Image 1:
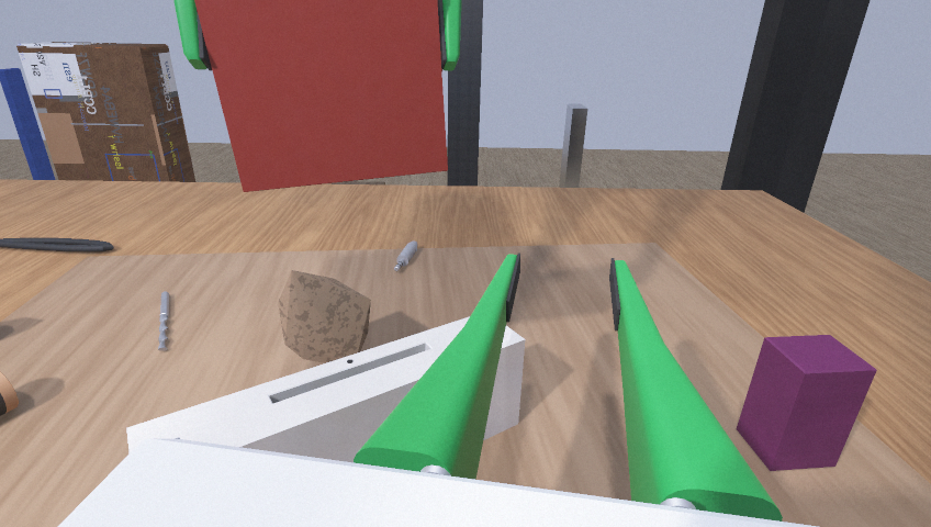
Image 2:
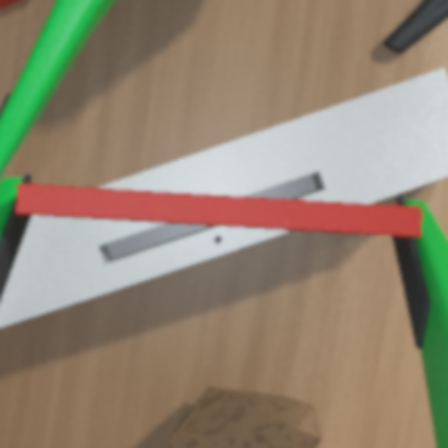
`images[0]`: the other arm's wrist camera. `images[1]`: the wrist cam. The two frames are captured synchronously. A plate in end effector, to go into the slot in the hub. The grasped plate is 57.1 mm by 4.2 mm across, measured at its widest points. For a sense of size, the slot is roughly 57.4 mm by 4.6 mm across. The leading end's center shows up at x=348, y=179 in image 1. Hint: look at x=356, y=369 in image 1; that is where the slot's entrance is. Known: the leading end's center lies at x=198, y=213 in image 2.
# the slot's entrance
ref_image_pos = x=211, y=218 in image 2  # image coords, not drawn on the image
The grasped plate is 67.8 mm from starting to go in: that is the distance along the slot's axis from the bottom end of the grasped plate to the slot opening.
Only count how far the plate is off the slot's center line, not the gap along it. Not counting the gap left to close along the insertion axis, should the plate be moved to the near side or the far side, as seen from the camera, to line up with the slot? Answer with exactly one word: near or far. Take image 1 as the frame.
far
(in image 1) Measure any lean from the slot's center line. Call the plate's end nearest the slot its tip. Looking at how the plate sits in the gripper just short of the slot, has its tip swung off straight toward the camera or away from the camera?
Its tip has swung 2° away from the camera.
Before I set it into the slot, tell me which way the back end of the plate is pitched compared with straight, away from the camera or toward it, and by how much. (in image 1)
Toward the camera by 2°
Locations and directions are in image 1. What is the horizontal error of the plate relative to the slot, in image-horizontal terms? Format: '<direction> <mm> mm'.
right 2.3 mm
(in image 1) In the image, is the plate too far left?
No
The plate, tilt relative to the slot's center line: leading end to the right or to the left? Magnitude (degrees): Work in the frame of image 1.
4 degrees right
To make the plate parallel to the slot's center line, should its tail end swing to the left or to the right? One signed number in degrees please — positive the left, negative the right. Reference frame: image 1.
-4
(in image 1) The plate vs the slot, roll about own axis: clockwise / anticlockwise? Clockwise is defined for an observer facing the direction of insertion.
Clockwise
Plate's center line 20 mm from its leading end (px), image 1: x=337, y=107
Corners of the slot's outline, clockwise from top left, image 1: x=268, y=395, x=425, y=342, x=431, y=348, x=272, y=403
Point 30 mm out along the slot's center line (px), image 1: x=349, y=292
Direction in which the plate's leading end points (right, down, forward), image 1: [0.05, 0.89, 0.46]
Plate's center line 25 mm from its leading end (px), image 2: x=207, y=212
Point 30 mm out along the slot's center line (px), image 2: x=210, y=221
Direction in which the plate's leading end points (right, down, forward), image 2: [0.11, 0.02, 0.99]
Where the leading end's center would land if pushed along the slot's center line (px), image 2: x=202, y=209
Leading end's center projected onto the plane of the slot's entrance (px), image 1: x=363, y=372
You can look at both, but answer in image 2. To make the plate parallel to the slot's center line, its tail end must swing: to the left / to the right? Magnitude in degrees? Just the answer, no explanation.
4 degrees left
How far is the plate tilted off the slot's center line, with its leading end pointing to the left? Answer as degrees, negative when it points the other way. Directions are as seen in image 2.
4
